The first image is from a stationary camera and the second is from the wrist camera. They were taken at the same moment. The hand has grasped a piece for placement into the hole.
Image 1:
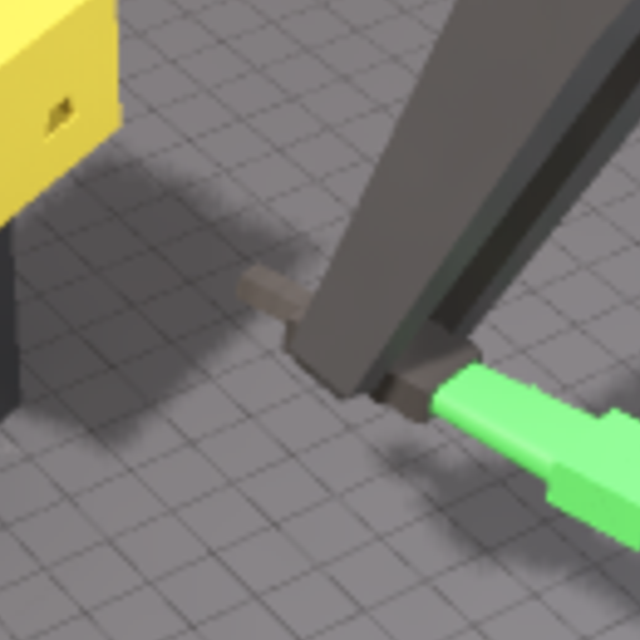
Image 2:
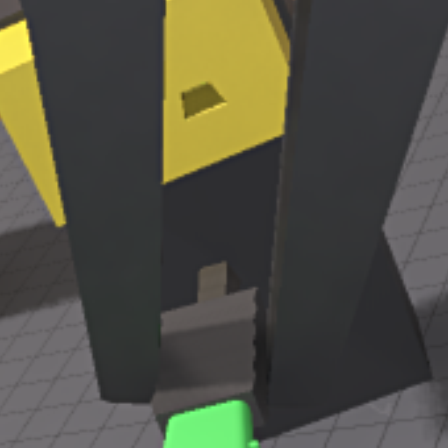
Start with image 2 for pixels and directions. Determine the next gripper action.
Swing the piece's rear end 2.7° right and 4.4° toward the camera, pivoting on its leading end. Twist it 4.5° counterclockwise, as seen from its rear end. Shift the piece 1.2 mm left and 9.4 mm toward the camera. Then slide it straight in.
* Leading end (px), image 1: [248, 278]
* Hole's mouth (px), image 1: [60, 116]
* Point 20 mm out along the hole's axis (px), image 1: [219, 178]
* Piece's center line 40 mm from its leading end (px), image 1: [579, 454]
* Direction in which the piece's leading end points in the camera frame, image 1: [-0.77, -0.40, 0.50]
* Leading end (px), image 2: [217, 274]
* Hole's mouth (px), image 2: [200, 99]
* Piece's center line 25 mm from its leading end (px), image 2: [209, 417]
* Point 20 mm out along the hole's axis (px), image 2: [202, 169]
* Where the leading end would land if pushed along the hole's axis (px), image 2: [213, 177]
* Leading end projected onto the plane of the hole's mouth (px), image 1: [50, 197]
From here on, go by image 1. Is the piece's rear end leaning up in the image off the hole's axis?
No
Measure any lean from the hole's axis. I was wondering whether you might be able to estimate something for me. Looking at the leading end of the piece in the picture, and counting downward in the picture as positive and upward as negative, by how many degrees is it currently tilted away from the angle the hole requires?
-5.1°
